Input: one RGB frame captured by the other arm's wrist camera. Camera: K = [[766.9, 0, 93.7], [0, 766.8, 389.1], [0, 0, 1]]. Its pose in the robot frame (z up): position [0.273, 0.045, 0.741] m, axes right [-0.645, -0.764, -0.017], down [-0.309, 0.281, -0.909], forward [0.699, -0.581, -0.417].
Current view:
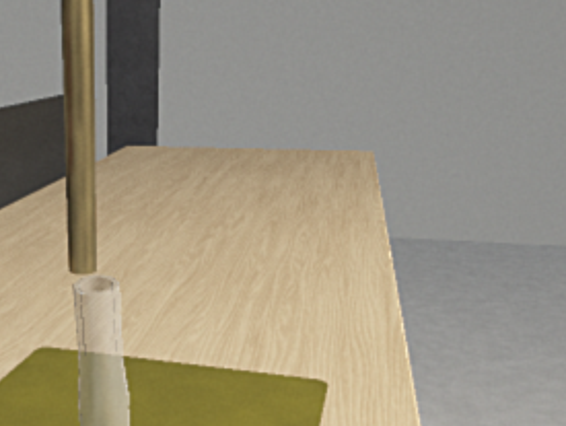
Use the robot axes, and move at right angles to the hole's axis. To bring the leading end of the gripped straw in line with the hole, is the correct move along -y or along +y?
-y

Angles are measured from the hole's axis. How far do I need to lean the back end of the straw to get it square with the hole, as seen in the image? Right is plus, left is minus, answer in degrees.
-3°

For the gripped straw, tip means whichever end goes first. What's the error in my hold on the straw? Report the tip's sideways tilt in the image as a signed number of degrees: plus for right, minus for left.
-3°

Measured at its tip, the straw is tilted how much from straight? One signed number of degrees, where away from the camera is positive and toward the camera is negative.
-4°

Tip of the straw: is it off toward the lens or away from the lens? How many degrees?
Toward the lens, 4°
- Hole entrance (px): (96,284)
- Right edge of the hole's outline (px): (112,283)

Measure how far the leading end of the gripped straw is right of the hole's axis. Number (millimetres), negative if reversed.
-5

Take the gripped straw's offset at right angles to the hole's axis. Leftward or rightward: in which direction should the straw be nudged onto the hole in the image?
Rightward

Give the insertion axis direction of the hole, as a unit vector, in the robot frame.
[0.08, -0.12, -0.99]
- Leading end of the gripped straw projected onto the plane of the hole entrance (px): (83,282)
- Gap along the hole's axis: 5 mm
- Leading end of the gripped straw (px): (82,269)
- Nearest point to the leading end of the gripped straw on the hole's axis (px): (95,271)

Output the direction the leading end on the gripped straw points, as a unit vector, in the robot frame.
[0.06, -0.04, -1.00]
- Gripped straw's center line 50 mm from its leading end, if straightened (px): (72,131)
